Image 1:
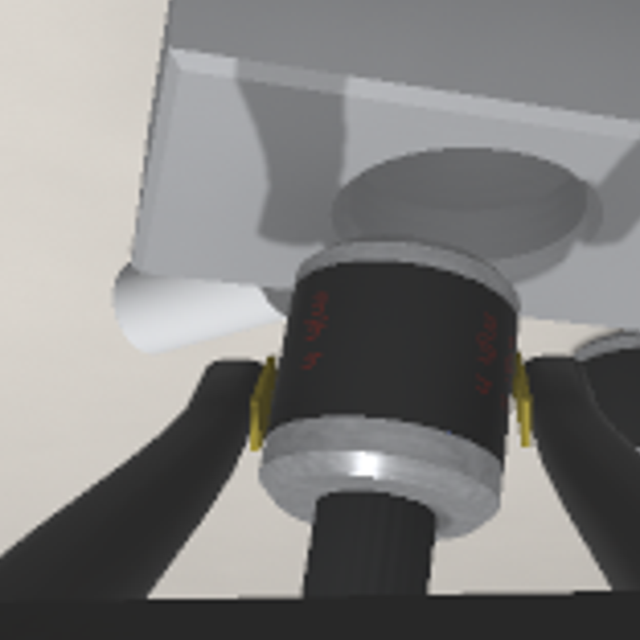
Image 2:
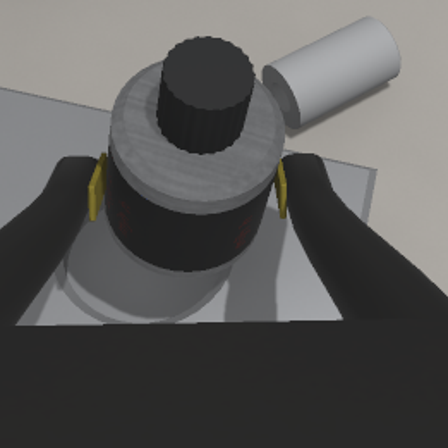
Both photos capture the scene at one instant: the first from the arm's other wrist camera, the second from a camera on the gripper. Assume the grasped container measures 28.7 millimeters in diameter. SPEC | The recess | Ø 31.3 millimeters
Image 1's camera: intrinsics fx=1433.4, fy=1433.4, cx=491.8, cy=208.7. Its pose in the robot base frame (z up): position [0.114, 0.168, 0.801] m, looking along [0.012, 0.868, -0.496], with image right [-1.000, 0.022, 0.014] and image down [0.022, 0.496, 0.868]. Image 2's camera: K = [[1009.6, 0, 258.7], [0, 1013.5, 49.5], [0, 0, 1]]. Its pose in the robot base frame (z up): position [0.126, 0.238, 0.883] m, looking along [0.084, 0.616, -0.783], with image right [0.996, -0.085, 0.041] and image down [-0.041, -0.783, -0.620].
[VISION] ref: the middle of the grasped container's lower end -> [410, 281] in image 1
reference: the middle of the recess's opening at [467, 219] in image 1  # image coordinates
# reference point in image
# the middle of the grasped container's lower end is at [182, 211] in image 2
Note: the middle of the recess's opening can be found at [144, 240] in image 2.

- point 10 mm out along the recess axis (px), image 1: [467, 288]
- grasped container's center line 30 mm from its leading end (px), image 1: [376, 509]
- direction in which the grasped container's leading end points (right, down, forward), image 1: [0.10, -0.87, 0.48]
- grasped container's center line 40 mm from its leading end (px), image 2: [207, 80]
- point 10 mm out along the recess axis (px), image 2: [141, 214]
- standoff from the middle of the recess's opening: 0.008 m
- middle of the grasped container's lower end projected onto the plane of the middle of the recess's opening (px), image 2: [183, 233]
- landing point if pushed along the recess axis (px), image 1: [410, 225]
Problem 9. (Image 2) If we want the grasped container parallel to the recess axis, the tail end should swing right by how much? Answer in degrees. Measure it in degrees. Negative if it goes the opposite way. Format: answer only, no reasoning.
-7
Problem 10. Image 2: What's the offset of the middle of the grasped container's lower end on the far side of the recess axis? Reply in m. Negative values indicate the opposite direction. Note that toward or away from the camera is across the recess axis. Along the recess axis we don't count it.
0.001
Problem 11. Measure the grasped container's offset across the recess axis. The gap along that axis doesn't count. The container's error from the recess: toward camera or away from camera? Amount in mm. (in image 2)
Away from camera, 1 mm.
